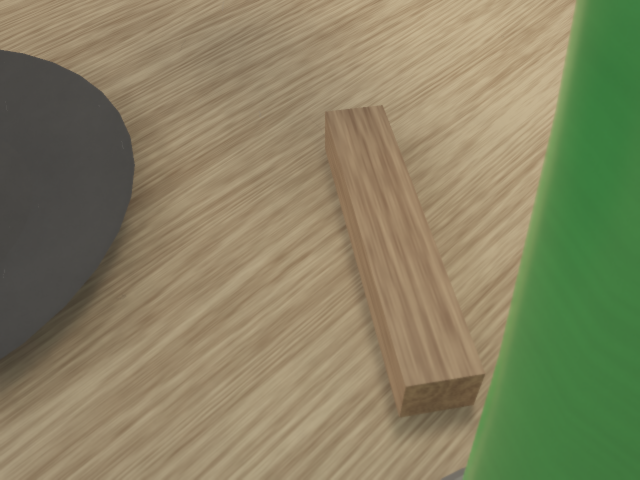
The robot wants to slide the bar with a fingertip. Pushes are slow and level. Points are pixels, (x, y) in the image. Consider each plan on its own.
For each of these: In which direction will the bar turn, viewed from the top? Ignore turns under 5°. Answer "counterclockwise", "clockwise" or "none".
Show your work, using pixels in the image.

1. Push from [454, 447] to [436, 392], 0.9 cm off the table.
Center of mass: [389, 239]
The line of the push goes through the center of mass.
That leaves almost no lever to turn it.
Answer: none

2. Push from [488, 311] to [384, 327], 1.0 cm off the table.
Center of mass: [389, 239]
Looking along the push, its line passes 4.4 cm left of the center of mass.
Pushing on the left turns it clockwise.
Answer: clockwise

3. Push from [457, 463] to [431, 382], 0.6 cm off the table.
Center of mass: [389, 239]
The line of the push goes through the center of mass.
That leaves almost no lever to turn it.
Answer: none

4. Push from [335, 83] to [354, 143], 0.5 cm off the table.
Center of mass: [389, 239]
The line of the push goes through the center of mass.
That leaves almost no lever to turn it.
Answer: none

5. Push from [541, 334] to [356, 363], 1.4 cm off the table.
Center of mass: [389, 239]
Looking along the push, its line passes 6.2 cm left of the center of mass.
Pushing on the left turns it clockwise.
Answer: clockwise

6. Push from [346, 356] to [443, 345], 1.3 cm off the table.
Center of mass: [389, 239]
Looking along the push, its line passes 5.9 cm right of the center of mass.
Pushing on the right turns it counterclockwise.
Answer: counterclockwise
